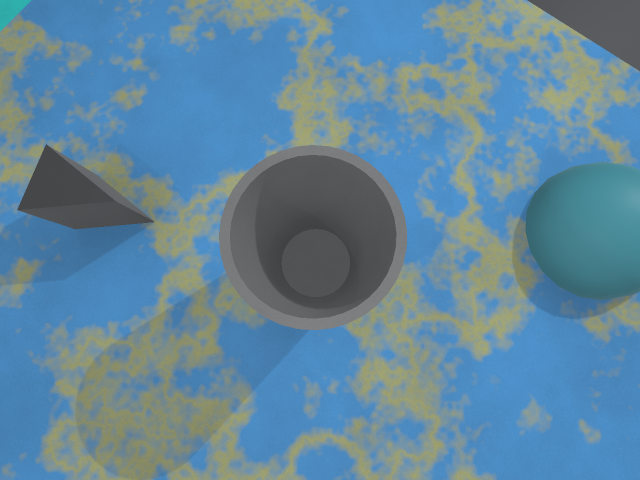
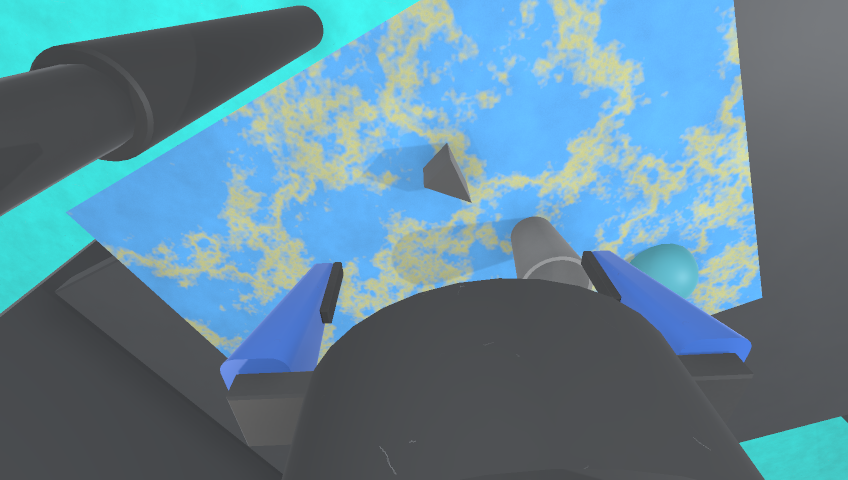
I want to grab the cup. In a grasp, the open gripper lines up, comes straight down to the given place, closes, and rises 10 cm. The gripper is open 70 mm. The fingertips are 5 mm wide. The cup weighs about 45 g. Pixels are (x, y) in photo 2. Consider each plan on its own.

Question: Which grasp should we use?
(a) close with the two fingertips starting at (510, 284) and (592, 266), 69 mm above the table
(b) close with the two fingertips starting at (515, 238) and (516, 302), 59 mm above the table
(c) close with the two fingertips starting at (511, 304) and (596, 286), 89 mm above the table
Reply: (a)

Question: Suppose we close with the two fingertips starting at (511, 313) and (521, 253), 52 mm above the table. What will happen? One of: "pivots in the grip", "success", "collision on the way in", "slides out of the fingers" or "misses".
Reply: collision on the way in

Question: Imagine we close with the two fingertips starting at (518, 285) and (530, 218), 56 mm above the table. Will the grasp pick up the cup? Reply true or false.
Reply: false

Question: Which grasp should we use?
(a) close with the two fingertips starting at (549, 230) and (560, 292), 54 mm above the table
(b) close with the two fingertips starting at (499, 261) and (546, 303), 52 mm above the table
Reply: (a)

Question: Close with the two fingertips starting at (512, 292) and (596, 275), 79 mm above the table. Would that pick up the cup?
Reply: Yes.

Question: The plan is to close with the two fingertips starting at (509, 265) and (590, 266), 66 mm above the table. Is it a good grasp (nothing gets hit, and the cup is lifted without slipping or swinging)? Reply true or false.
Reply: true
